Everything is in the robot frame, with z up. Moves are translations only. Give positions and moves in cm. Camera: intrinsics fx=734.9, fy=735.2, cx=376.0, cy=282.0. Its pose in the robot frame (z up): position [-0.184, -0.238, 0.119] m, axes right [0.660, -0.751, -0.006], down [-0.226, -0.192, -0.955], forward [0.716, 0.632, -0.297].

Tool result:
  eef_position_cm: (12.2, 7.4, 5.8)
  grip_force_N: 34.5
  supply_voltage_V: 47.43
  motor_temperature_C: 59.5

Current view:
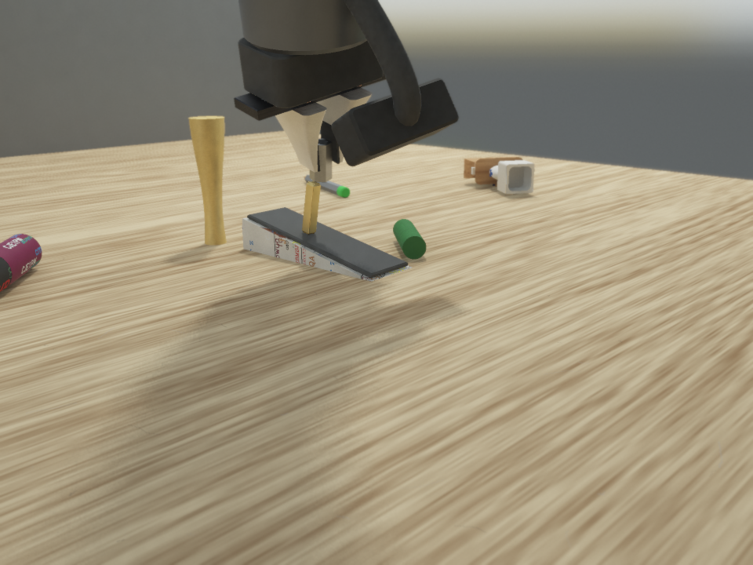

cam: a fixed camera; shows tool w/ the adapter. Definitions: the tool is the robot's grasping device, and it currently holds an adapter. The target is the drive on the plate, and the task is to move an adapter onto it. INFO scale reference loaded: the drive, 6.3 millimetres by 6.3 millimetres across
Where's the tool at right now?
(12.2, 7.4, 5.8)
